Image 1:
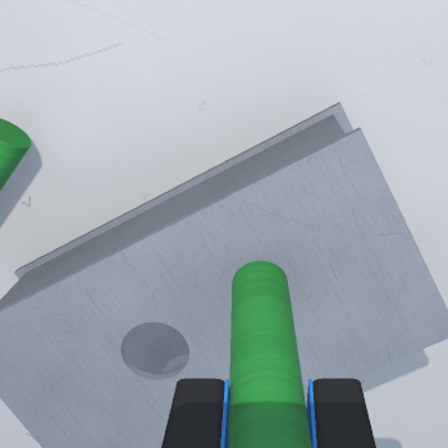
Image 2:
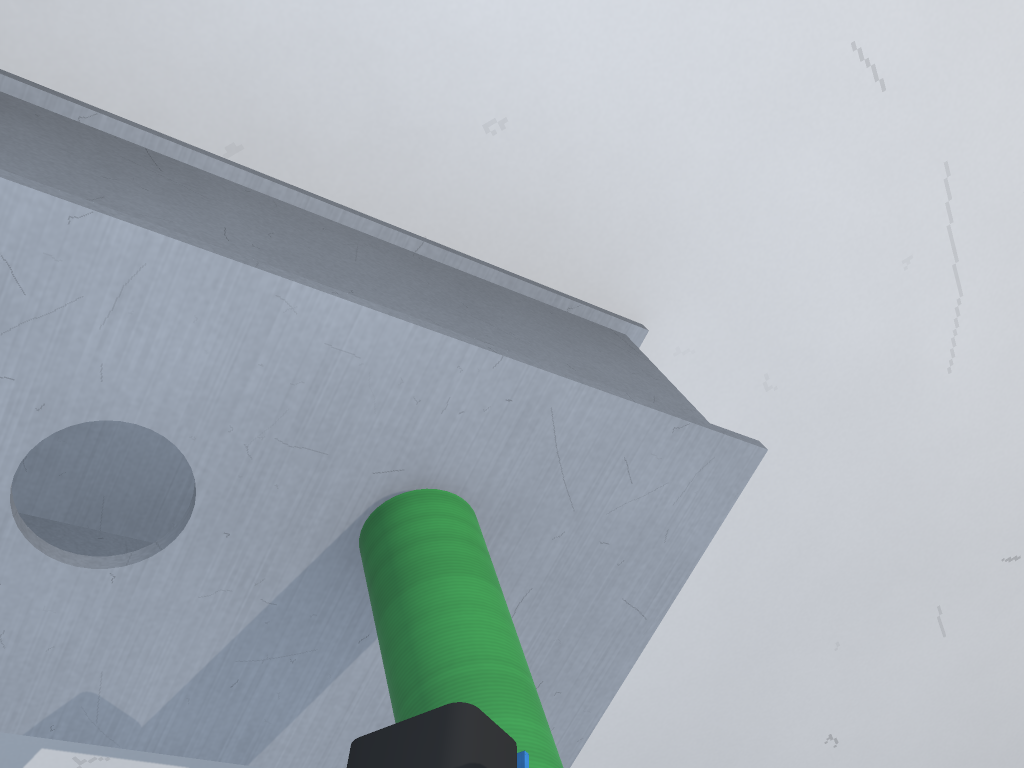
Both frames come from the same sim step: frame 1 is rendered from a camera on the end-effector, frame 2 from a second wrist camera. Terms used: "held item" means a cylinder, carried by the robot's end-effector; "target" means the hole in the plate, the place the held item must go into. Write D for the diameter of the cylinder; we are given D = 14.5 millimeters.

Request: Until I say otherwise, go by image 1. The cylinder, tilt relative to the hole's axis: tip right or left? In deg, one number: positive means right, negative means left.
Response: -4

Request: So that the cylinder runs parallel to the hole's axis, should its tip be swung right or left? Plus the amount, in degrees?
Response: 4 deg right

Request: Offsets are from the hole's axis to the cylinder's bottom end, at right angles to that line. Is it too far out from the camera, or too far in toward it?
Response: Too far in toward the camera, 27 mm.

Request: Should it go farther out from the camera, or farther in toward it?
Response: Farther out from the camera, 27 mm.

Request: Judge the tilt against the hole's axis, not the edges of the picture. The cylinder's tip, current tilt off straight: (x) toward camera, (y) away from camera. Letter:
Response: x
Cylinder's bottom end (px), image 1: (259, 284)
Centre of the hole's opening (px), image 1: (155, 351)
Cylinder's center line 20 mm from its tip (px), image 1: (263, 335)
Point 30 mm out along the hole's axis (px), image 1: (127, 434)
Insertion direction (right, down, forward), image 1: [0.00, -0.32, 0.95]
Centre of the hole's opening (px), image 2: (105, 497)
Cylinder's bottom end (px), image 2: (419, 536)
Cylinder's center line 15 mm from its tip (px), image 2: (444, 626)
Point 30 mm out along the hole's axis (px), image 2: (104, 686)
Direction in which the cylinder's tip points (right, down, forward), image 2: [-0.25, -0.54, 0.80]
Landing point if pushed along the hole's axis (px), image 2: (417, 531)
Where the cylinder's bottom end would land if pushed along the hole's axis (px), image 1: (260, 282)

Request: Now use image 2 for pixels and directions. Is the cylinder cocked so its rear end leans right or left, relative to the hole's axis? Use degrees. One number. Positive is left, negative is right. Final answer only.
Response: 4
